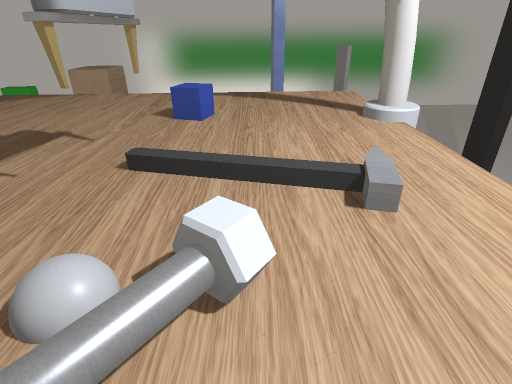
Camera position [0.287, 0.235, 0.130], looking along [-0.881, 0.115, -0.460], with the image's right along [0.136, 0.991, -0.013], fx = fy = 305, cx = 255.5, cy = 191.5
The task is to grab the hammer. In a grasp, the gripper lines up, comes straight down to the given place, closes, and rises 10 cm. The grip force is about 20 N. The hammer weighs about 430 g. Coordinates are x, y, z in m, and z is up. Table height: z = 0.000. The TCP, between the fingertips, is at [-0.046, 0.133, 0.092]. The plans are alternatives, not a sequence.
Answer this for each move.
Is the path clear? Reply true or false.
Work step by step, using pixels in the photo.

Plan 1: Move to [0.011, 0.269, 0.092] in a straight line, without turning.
Path of the gripper's tip: [106, 79] to [251, 83]
Height above the table: 0.092 m to 0.092 m
Nothing is in the way.
Answer: true

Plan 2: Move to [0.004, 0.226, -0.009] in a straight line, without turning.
Path of the gripper's tip: [106, 79] to [210, 187]
Height above the table: 0.092 m to -0.009 m
After 0.134 m, a finger hits the table at [220, 160].
Answer: false

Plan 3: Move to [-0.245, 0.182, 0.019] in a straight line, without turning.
Path of the gripper's tip: [106, 79] to [182, 109]
Height above the table: 0.092 m to 0.019 m
After 0.160 m, a finger hits the plastic cube at [185, 87].
Answer: false

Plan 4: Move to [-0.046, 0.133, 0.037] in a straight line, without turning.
Path of the gripper's tip: [106, 79] to [118, 134]
Height above the table: 0.092 m to 0.037 m
Nothing is in the way.
Answer: true

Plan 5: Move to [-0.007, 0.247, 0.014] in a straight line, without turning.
Path of the gripper's tip: [106, 79] to [230, 161]
Height above the table: 0.092 m to 0.014 m
Nothing is in the way.
Answer: true
